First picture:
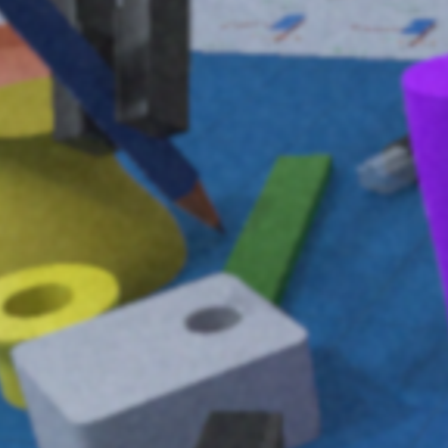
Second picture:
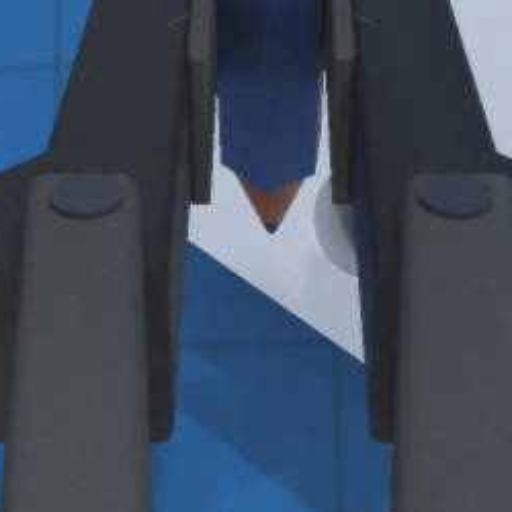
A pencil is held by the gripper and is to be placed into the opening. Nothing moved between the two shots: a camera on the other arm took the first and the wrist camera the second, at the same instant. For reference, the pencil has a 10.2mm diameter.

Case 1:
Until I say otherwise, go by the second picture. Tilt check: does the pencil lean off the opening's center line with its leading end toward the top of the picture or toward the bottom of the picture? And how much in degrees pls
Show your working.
Leading end at (271, 229)
30 mm back along its center line: (271, 62)
If it were straight, that would be at (169, 201)
The difference has a component of 164.3 px toward the top of the picture
At about 11.65 px/mm, that's 164.3 / 11.65 = 14.1 mm
Its tail end leans asin(14.1 / 30) = 28° that way, so its leading end points toward the bottom of the picture
Final answer: 28° down

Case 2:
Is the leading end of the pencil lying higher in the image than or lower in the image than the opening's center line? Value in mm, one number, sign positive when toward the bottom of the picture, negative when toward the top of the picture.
+4.5

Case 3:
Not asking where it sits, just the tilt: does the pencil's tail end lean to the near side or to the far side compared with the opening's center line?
near side

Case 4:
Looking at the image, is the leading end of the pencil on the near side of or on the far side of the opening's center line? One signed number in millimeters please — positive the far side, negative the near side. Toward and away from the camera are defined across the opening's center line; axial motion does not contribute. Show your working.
The second picture: leading end at (271, 229), opening at (371, 216)
The first picture: leading end at (224, 233), opening at (213, 318)
Let g be the gap along the axis, d the offset away from the second picture's camera, and s the offset downward in the second picture
s ≈ 4.5 mm
In the second picture it looks 9.0 mm out along the axis: 0.25 g + 0.97 d - 0.04 s = 9.0
In the first picture it looks 18.4 mm out along the axis: 0.89 g - 0.37 d + 0.27 s = 18.4
Solving: g = 21.0 mm, d = 4.1 mm
Final answer: +4.1
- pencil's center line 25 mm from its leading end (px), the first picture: (156, 157)
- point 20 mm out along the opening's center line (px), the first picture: (198, 240)
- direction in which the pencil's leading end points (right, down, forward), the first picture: [0.48, 0.52, 0.71]
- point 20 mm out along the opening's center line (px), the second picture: (324, 199)
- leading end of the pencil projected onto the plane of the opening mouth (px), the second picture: (325, 244)
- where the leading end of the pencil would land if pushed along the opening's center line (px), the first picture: (239, 315)
